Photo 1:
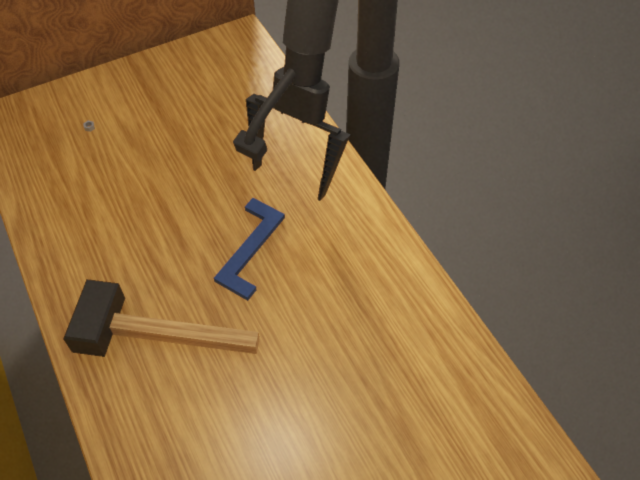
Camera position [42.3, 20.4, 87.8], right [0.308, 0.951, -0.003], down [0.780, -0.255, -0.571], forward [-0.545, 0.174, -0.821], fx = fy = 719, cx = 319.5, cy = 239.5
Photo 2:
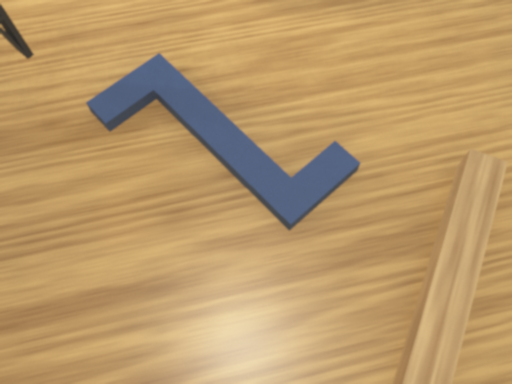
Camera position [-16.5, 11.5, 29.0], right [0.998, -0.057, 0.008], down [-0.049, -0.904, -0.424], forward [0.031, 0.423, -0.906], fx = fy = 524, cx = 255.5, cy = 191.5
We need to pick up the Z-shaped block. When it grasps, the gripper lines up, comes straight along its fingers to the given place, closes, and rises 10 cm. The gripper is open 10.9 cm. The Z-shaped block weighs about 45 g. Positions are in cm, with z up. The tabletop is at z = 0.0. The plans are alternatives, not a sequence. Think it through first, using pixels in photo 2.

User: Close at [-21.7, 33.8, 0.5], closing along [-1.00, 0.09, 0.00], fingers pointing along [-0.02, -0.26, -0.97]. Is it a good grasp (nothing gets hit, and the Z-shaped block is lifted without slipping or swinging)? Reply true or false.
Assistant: Open fingertips: [74, 71] and [237, 76]
Their height above the table: 0.5 cm
Way in: clear.
The fingers overlap it by 0.7 cm from their tips.
They only catch its edge, so the first finger pushes it aside.
Answer: false

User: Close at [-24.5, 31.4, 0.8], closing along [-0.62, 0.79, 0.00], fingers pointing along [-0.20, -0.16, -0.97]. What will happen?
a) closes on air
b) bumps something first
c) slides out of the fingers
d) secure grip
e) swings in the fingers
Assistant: Open fingertips: [64, 52] and [161, 159]
Their height above the table: 0.8 cm
Way in: clear.
The fingers overlap it by 0.5 cm from their tips.
Width at the pads: 2.1 cm
Once gripped, the pads press on it head-on.
Weight: about 45 g
Center of mass: [220, 136]
The pads can hold that.
Answer: d

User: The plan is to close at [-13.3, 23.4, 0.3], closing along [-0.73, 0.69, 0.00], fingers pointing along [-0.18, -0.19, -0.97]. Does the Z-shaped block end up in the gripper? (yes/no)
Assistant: Open fingertips: [226, 159] and [370, 269]
Their height above the table: 0.3 cm
Way in: a finger hits the Z-shaped block at [235, 140].
Answer: no
